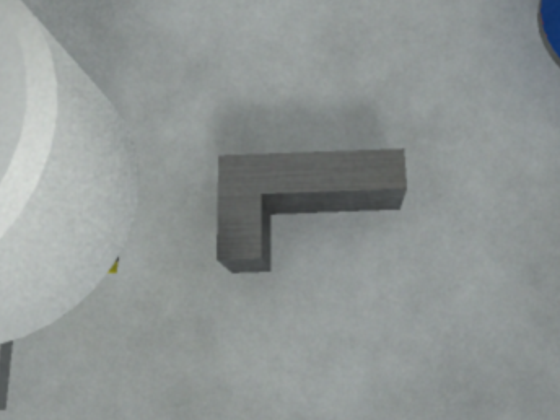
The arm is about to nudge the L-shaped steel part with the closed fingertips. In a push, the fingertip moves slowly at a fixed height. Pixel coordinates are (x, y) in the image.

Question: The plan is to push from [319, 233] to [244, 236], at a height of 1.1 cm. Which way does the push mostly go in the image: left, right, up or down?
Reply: left

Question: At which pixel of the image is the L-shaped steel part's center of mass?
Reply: [297, 197]

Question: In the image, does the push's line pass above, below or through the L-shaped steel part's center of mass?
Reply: Below it

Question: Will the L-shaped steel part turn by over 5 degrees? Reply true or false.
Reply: true
